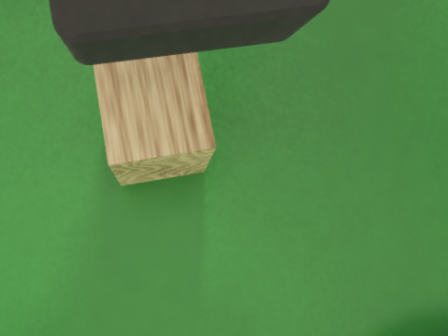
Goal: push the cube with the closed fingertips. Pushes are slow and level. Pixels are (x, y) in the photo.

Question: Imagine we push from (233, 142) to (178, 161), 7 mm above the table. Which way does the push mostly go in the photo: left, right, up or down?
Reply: left

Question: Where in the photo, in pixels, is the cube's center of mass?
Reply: (154, 124)

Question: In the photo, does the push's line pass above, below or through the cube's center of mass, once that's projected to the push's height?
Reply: Below it

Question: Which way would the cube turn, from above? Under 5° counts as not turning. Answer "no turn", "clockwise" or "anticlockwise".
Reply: clockwise
